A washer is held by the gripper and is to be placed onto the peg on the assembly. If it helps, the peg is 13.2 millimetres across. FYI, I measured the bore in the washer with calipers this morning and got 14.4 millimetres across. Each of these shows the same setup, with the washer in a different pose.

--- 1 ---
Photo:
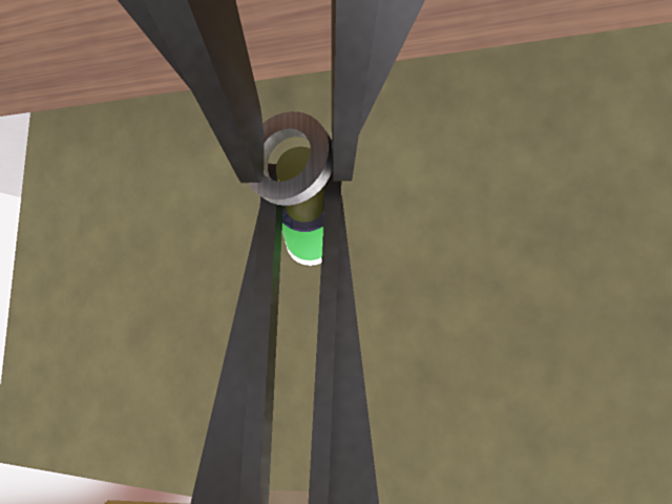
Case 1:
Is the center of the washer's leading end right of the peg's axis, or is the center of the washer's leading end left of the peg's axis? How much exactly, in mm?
left, 1.9 mm
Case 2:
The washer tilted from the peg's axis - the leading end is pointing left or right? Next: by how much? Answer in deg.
right, 20 deg

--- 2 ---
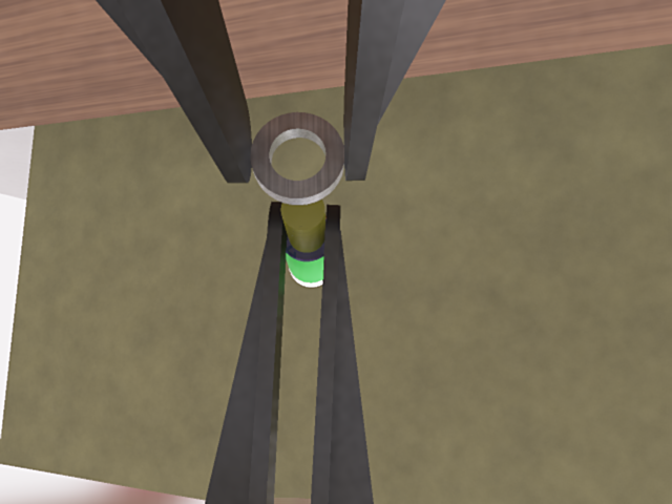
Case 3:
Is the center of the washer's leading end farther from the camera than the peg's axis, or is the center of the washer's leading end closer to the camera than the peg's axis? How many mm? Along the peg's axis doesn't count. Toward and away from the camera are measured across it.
farther, 5.6 mm
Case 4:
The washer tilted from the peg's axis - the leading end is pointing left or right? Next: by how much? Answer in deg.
0 deg
